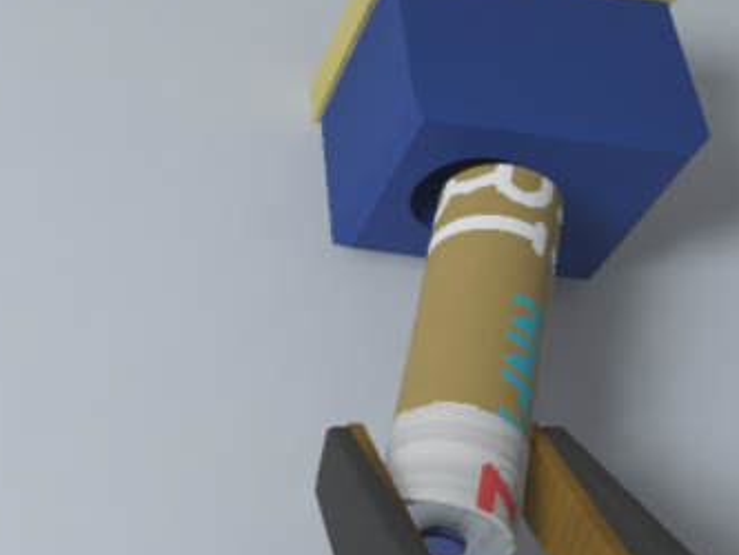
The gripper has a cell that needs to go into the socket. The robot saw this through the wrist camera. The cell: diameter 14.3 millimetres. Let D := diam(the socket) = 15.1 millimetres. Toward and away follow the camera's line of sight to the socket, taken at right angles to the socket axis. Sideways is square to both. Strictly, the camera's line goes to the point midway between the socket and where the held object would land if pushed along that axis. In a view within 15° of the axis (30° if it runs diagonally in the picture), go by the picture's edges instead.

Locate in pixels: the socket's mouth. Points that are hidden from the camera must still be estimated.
[470, 196]

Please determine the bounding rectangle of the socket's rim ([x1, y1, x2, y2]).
[409, 157, 532, 233]

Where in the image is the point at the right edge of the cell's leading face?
[563, 200]

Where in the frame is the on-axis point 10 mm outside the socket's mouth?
[480, 255]

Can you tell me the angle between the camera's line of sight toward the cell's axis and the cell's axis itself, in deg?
45.5

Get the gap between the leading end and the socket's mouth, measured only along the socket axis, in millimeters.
6.3

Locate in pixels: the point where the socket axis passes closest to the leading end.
[476, 233]

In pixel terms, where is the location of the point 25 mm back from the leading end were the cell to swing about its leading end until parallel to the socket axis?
[531, 365]

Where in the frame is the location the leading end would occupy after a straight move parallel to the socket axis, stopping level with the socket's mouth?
[493, 166]

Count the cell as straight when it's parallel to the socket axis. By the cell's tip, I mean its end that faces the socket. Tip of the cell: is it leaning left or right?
Right.

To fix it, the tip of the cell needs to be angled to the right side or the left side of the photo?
It needs to be angled to the left side.

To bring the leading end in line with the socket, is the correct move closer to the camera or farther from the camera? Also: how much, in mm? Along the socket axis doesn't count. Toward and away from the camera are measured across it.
5.0 mm farther

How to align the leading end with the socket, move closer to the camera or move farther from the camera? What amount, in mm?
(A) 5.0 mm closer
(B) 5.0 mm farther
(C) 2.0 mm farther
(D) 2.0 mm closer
B

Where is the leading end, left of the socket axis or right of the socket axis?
right
